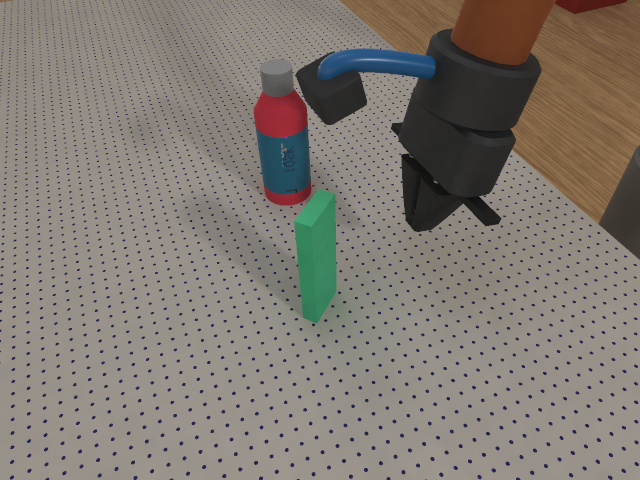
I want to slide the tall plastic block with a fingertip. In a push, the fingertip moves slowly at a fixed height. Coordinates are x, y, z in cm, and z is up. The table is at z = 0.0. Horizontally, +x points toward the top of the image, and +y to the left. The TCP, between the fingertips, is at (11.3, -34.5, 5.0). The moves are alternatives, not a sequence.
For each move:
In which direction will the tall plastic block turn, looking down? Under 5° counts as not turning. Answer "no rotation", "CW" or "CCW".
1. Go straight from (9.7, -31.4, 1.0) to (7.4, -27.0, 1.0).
CCW
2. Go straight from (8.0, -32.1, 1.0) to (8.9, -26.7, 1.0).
CCW
